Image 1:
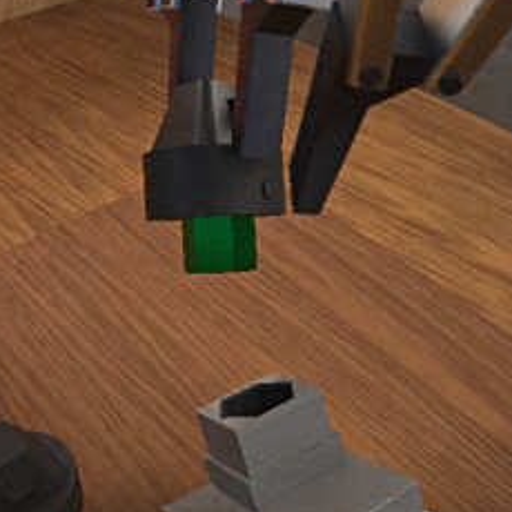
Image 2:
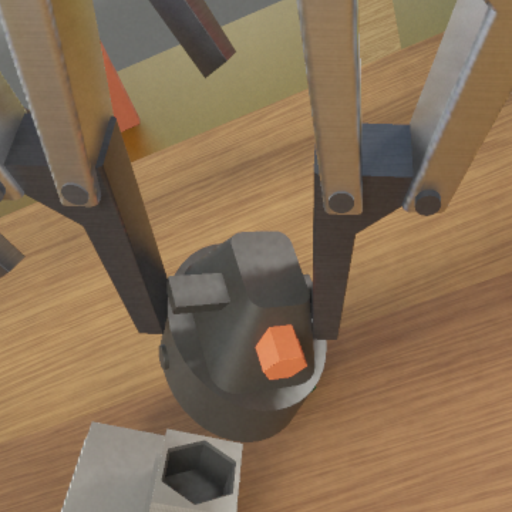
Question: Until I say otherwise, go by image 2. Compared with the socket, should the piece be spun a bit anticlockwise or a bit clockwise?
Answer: clockwise

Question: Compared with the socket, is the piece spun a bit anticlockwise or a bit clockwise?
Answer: anticlockwise

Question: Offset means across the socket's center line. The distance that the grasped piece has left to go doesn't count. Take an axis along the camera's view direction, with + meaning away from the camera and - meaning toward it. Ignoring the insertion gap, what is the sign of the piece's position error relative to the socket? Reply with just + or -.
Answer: -

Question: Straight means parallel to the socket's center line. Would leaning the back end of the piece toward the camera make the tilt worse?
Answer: Yes

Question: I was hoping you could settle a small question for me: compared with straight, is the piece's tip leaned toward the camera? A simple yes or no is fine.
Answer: No

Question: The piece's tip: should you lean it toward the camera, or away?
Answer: toward
